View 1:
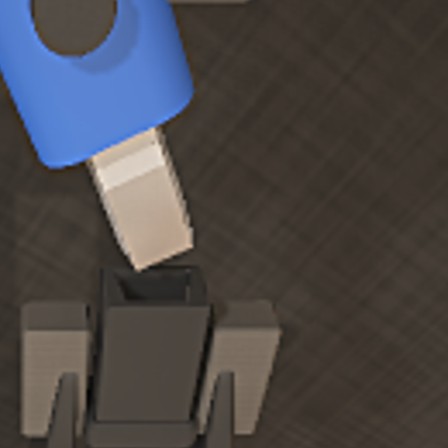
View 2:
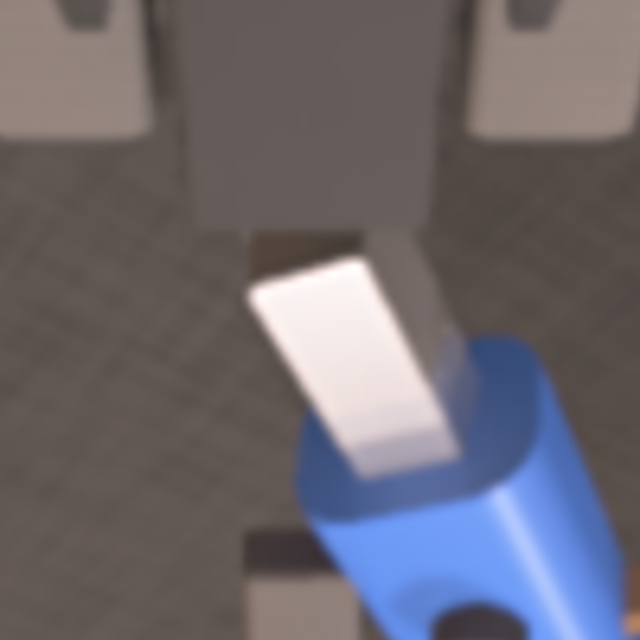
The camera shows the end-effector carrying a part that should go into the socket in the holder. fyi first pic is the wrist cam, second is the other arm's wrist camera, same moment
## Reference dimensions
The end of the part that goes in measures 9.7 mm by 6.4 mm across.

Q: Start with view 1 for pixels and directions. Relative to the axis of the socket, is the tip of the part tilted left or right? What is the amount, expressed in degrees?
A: 23° right
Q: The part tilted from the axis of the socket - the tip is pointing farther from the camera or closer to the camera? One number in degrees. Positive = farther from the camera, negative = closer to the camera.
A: +6
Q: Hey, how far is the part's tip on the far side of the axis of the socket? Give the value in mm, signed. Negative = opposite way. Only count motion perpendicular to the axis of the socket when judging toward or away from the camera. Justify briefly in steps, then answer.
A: View 1: tip at (159, 246), socket at (154, 285)
View 2: tip at (308, 236), socket at (308, 161)
Let g be the gap along the axis, d the offset away from view 1's camera, and s the offset to the right in view 1
s ≈ 0.0 mm
In view 1 it looks 5.0 mm out along the axis: 0.83 g + 0.55 d = 5.0
In view 2 it looks 4.1 mm out along the axis: 0.72 g - 0.68 d + 0.13 s = 4.1
Solving: g = 5.9 mm, d = 0.2 mm
So: +0.2
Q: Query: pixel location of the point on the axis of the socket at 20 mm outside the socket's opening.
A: (174, 142)
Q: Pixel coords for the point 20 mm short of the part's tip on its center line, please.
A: (110, 108)
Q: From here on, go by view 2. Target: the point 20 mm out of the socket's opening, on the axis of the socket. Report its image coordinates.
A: (308, 394)
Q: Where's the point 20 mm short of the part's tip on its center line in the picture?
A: (418, 437)
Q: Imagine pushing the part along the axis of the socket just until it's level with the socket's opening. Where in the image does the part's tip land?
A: (308, 159)
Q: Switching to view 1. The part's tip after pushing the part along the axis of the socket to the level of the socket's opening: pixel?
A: (154, 284)
